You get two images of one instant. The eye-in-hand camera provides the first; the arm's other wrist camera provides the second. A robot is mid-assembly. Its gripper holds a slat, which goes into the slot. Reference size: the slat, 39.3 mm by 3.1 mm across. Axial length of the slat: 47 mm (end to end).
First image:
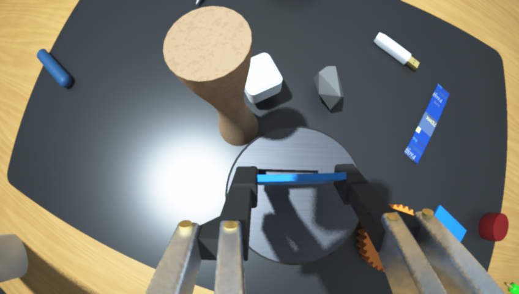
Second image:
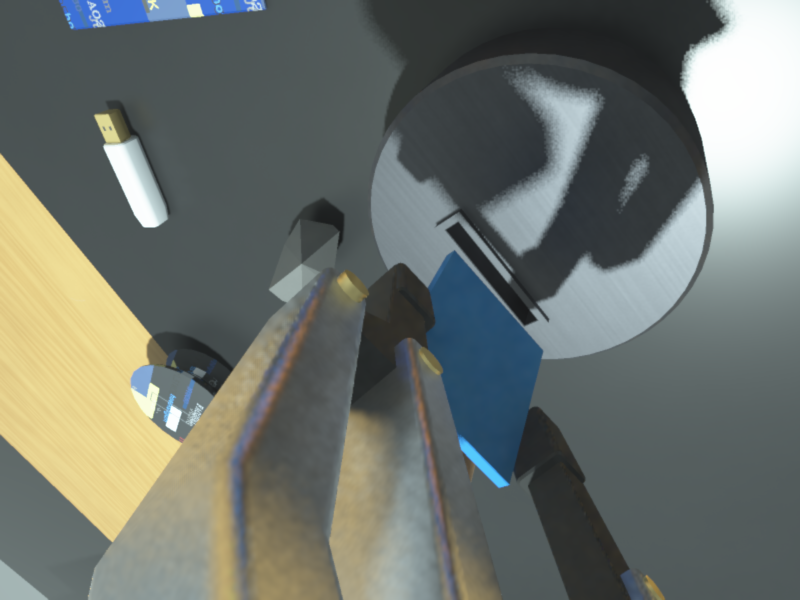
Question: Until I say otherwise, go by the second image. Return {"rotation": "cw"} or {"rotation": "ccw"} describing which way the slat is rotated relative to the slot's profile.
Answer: {"rotation": "ccw"}
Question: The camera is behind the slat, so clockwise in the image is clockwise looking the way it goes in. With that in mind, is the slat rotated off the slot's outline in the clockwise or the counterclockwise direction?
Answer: It's rotated off in the counterclockwise direction.
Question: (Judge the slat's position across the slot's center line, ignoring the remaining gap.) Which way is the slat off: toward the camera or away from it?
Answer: Toward the camera, 5.2 mm.
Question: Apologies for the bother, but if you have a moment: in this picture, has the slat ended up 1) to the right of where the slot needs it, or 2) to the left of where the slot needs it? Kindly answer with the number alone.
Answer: 1
